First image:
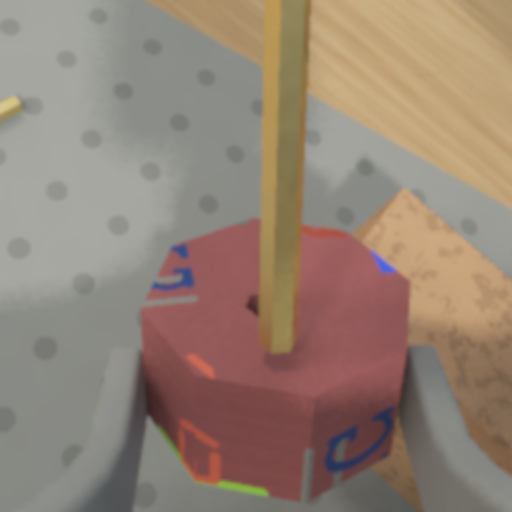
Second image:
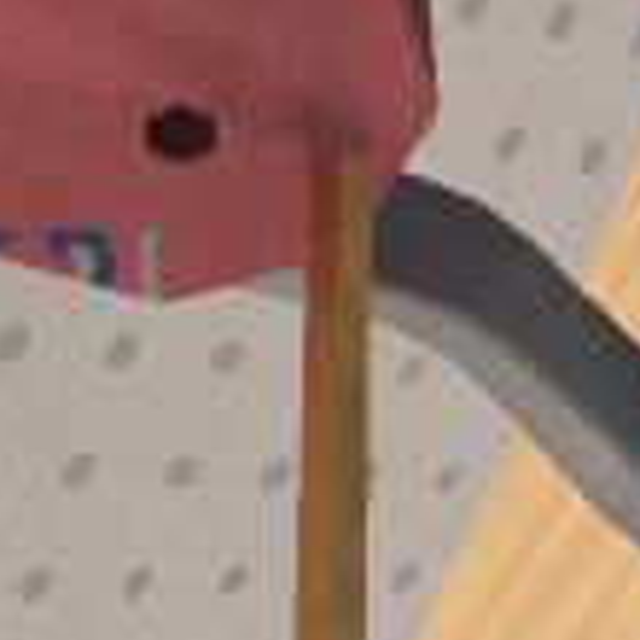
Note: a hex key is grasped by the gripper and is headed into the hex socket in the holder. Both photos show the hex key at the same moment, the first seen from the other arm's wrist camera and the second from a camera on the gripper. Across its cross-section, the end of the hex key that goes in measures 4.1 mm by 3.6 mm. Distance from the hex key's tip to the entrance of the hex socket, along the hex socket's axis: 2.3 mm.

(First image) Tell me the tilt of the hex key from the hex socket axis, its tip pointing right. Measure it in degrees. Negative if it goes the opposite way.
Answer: 1

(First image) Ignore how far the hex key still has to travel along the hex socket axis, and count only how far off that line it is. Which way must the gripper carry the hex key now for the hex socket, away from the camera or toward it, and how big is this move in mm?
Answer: Away from the camera, 9.1 mm.

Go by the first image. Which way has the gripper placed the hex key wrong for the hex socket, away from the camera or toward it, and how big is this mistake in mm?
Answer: Toward the camera, 9.1 mm.

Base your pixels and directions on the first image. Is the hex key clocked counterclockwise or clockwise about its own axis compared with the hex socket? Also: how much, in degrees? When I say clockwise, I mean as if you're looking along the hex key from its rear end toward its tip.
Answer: 1 deg clockwise

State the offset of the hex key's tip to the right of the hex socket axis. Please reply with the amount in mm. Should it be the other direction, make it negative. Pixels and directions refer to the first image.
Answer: 1.6

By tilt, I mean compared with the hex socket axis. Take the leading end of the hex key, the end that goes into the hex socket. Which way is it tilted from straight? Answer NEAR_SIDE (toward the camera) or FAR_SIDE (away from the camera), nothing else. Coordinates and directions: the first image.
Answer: NEAR_SIDE

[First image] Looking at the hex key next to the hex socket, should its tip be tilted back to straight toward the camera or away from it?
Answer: Its tip should be tilted back away from the camera.
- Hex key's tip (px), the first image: (277, 343)
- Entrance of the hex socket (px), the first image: (265, 303)
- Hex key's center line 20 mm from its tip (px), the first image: (282, 176)
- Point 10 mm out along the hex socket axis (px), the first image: (268, 232)
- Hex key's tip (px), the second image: (339, 172)
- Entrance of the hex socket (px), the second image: (179, 136)
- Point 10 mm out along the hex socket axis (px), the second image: (177, 260)
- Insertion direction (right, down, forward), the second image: [-0.03, -0.81, 0.59]
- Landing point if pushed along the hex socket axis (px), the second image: (338, 144)
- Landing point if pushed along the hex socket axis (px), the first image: (276, 359)

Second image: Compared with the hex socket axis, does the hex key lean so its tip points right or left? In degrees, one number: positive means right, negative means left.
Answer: 3

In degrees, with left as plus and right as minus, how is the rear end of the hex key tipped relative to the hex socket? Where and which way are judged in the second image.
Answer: +3°
